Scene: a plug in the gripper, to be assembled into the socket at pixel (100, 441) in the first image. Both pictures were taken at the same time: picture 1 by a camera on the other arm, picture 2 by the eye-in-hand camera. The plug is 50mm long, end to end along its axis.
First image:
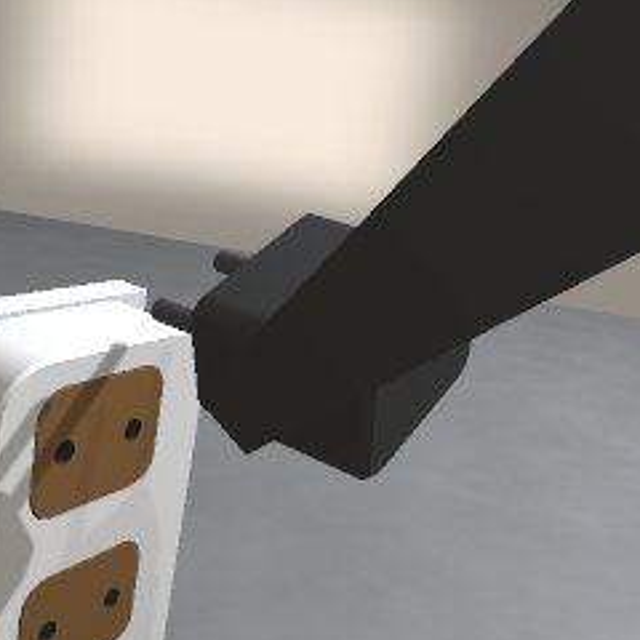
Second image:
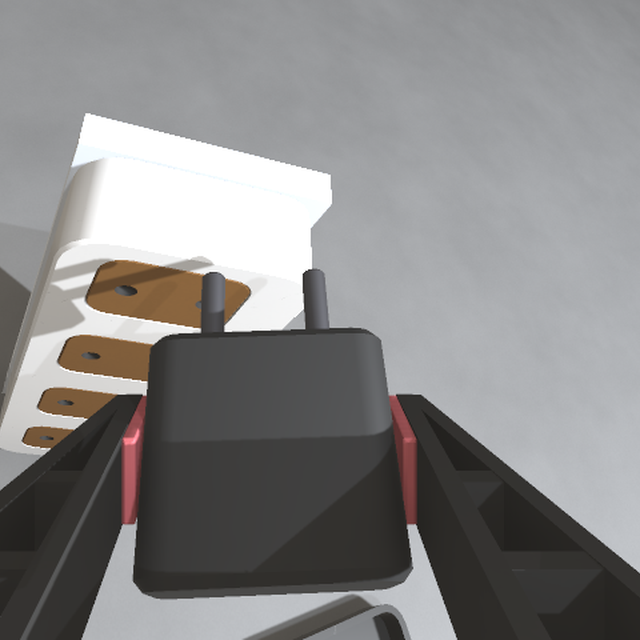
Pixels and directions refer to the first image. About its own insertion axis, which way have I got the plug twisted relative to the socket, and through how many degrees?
Counterclockwise, through 22 degrees.

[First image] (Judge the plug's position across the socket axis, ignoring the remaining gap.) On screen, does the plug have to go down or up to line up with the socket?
Down

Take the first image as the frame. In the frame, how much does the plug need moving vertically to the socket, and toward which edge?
34.8 mm, toward the bottom edge

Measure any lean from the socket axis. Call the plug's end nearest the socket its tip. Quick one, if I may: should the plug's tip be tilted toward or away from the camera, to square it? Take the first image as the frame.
Away

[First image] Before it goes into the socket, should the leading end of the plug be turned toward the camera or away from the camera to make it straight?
away

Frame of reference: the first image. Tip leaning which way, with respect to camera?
Toward the camera.
